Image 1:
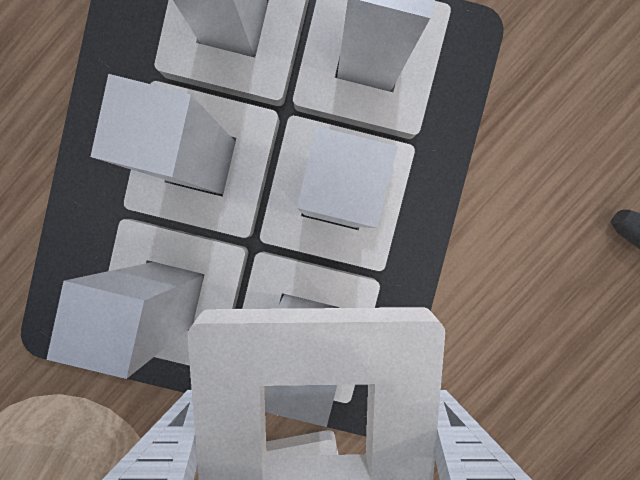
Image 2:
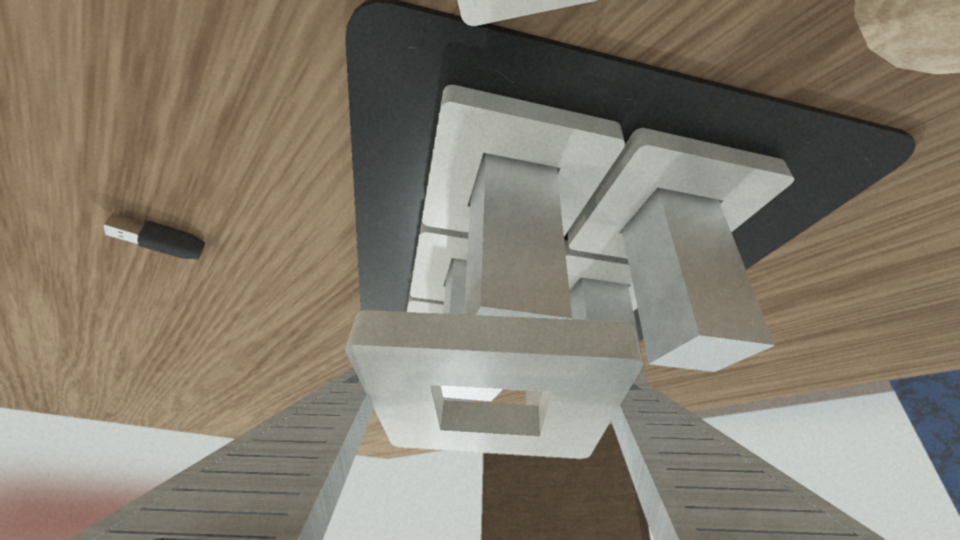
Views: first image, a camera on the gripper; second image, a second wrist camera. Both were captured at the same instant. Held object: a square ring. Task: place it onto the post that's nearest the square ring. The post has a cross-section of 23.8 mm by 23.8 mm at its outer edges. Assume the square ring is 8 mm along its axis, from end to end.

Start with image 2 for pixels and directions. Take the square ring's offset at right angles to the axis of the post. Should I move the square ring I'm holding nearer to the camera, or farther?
I should move it farther.

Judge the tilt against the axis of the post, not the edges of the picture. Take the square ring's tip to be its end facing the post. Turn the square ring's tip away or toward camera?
toward

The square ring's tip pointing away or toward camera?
away

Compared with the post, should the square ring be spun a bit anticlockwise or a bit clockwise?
clockwise

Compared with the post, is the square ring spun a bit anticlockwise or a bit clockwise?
anticlockwise

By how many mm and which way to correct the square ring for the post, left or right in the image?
5.7 mm right

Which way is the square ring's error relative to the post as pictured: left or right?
Left
